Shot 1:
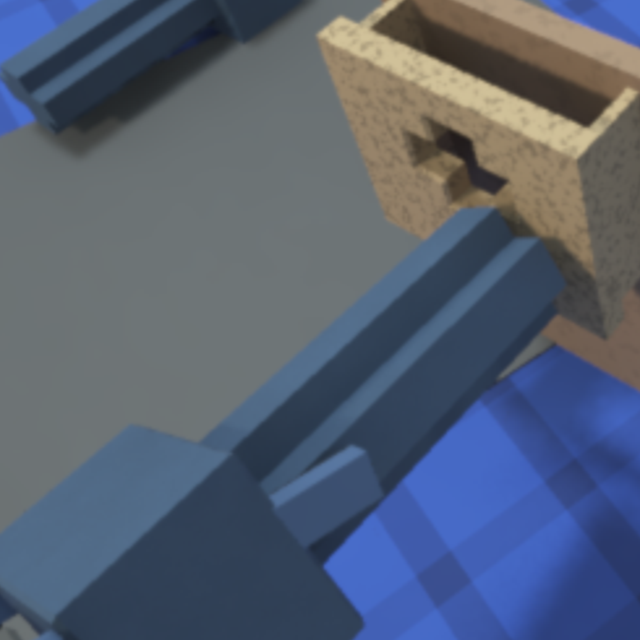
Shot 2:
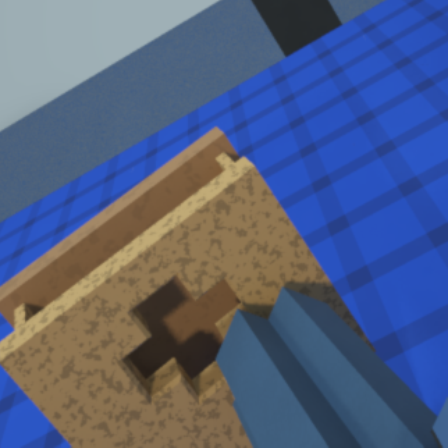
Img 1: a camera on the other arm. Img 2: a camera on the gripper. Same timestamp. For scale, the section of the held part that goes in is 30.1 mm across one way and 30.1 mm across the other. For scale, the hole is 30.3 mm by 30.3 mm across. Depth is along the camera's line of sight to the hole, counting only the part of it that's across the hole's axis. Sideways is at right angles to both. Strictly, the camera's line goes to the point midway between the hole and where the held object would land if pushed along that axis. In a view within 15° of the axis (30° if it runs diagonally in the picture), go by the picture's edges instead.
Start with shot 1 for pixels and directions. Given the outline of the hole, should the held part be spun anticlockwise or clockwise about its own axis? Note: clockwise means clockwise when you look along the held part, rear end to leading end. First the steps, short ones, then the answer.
Across its leading end, its midline runs from (478, 207) to (540, 311)
Matched to the hole, that would run from (504, 214) to (515, 303)
So it's rolled about 31° anticlockwise
Answer: clockwise
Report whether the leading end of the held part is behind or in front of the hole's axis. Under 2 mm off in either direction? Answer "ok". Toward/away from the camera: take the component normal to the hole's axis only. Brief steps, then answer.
Shot 1: leading end at (509, 260), hole at (459, 174)
Shot 2: leading end at (280, 353), hole at (189, 339)
Let g be the gap along the axis, d the offset away from shot 1's camera, and s the offset to the right in shot 1
s ≈ 21.7 mm
In shot 1 it looks 5.9 mm out along the axis: 0.91 g + 0.42 d - 0.02 s = 5.9
In shot 2 it looks 13.0 mm out along the axis: 0.58 g + 0.75 d + 0.33 s = 13.0
Solving: g = 5.2 mm, d = 3.7 mm
Answer: behind
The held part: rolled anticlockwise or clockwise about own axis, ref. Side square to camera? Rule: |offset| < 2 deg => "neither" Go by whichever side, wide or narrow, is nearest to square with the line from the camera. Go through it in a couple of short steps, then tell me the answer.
Across its leading end, its midline runs from (478, 207) to (540, 311)
Square to the camera, that would run from (463, 213) to (556, 307)
So it's rolled about 27° clockwise
Answer: clockwise
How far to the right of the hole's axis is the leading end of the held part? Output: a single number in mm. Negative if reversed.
21.7
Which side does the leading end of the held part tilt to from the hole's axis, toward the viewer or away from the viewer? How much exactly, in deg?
away, 6 deg
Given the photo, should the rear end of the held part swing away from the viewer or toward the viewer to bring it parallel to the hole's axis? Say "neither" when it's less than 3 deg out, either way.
away
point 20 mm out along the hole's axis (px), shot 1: (399, 234)
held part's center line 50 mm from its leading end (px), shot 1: (352, 415)
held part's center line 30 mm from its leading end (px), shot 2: (332, 428)
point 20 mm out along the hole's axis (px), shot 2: (214, 393)
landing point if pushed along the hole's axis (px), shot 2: (272, 341)
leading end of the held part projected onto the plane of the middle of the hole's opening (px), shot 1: (523, 245)
